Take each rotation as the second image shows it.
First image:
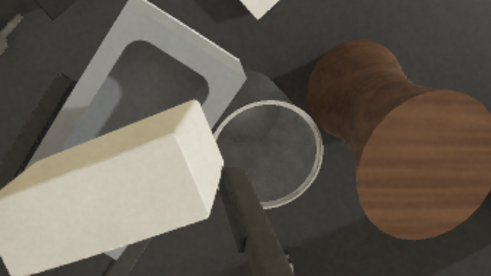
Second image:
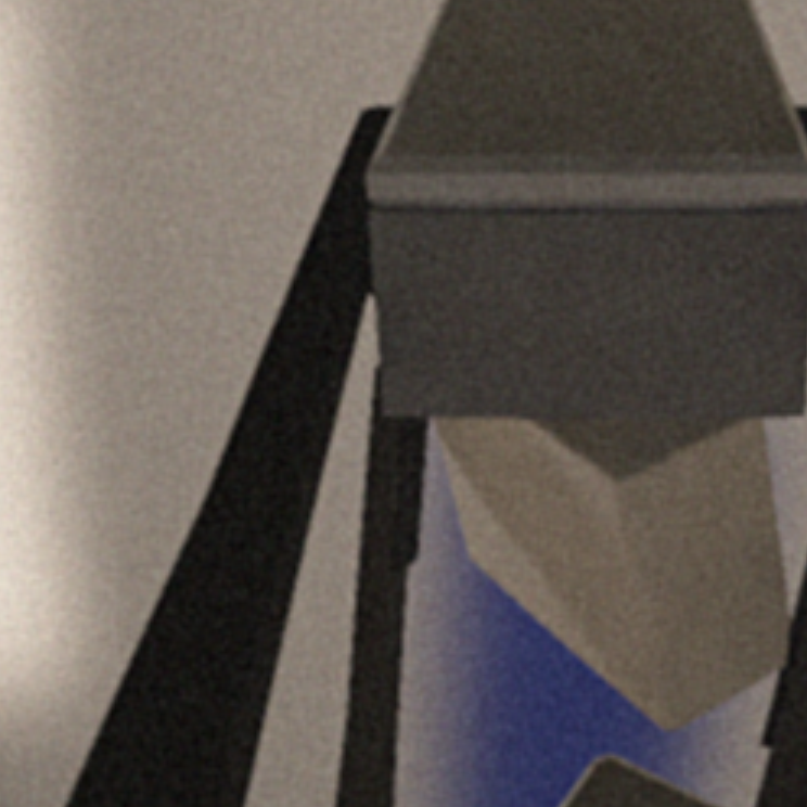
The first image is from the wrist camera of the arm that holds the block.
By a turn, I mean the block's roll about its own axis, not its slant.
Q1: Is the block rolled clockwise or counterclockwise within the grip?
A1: clockwise
